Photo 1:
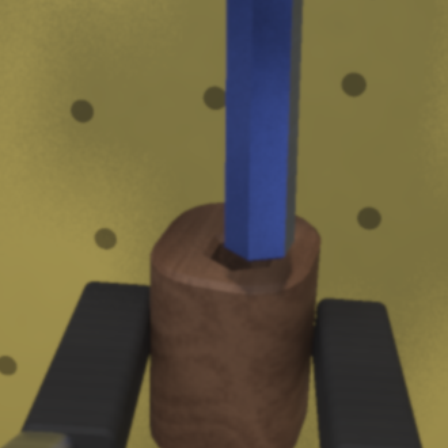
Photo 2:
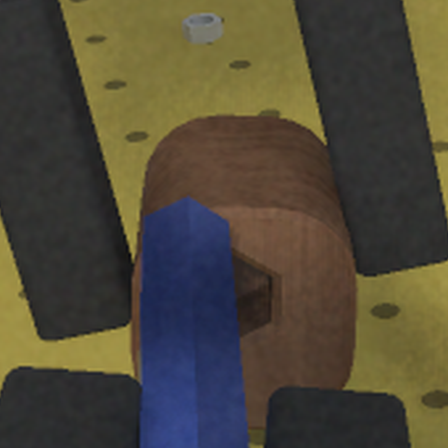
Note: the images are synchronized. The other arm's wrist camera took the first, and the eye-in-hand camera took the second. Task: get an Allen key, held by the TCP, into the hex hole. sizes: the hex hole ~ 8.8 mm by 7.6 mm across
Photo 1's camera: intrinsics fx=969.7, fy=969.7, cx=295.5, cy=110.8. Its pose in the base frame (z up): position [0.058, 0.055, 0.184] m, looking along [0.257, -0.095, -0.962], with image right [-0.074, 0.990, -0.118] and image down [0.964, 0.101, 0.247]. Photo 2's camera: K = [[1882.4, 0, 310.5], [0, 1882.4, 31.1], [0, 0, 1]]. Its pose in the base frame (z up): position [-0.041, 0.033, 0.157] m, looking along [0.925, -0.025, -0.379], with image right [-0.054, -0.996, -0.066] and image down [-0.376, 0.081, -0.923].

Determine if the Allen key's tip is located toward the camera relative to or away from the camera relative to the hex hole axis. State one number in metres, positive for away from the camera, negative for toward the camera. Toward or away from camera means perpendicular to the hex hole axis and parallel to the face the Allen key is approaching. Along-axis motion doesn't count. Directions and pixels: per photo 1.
-0.0090
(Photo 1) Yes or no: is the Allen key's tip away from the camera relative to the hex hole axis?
No
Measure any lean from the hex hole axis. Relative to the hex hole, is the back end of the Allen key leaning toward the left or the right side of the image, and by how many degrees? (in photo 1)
Toward the left side, 2 degrees
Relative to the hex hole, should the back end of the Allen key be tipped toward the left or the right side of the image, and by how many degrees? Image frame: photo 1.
Toward the right side, 2 degrees
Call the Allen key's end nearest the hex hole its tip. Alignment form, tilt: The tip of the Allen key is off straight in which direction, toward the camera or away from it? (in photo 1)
The tip is off straight by 2° toward the camera.
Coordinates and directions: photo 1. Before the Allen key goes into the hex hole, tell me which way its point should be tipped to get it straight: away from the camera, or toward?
Away
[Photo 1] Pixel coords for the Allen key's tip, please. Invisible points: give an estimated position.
(259, 247)
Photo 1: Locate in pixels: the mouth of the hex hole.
(243, 250)
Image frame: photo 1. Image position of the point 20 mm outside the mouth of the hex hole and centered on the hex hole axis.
(250, 102)
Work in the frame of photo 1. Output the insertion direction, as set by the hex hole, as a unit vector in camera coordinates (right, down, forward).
[-0.06, 0.93, 0.37]
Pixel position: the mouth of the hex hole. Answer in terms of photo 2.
(230, 302)
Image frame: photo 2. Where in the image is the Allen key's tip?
(184, 239)
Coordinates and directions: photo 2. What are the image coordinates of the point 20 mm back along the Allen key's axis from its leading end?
(188, 342)
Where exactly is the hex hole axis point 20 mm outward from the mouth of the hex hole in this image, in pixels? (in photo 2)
(231, 404)
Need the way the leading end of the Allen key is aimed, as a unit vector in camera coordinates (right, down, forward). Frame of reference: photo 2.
[-0.08, -0.28, 0.96]
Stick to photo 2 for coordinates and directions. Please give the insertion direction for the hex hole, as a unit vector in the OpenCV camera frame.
[-0.05, -0.26, 0.96]
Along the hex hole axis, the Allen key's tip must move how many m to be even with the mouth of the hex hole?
0.0056 m
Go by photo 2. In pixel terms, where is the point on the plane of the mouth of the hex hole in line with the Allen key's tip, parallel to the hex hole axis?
(185, 215)
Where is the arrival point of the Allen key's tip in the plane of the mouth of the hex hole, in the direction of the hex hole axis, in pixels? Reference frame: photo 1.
(257, 289)
